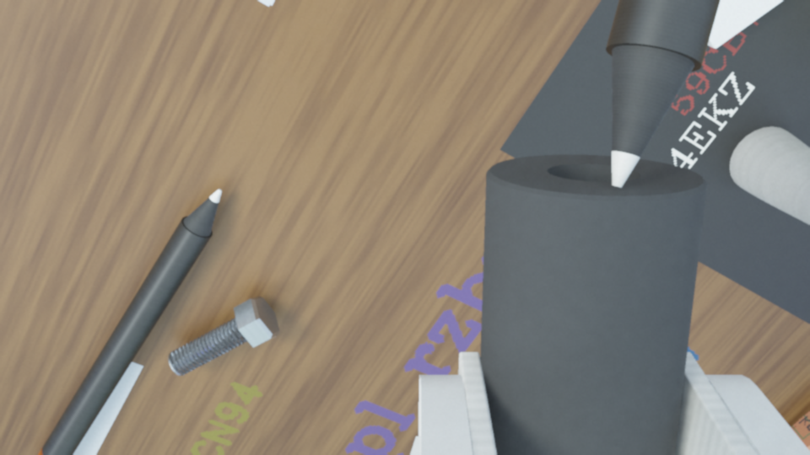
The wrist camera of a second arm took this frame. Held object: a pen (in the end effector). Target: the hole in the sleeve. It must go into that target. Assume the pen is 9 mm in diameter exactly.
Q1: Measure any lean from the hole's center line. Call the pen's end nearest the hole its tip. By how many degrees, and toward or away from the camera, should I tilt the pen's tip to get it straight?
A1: 16 degrees, away from the camera.
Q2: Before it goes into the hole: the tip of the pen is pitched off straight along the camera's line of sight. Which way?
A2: Toward the lens
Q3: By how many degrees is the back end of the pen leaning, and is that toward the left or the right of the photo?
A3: 11°, toward the right.
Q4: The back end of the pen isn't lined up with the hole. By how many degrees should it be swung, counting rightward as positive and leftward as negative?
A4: -11°
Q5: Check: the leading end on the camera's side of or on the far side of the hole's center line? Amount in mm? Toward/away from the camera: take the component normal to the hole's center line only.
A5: Camera's side, 8.0 mm
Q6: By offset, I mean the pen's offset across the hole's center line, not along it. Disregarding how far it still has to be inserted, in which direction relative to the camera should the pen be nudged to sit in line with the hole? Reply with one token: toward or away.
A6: away
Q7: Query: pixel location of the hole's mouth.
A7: (593, 172)
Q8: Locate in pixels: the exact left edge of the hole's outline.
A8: (547, 169)
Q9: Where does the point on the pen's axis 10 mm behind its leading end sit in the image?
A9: (644, 85)
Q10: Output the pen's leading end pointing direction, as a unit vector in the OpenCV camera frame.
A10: [-0.25, 0.97, 0.06]
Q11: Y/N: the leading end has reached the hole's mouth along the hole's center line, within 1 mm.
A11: Yes
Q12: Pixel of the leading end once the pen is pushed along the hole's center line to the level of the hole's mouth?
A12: (616, 189)
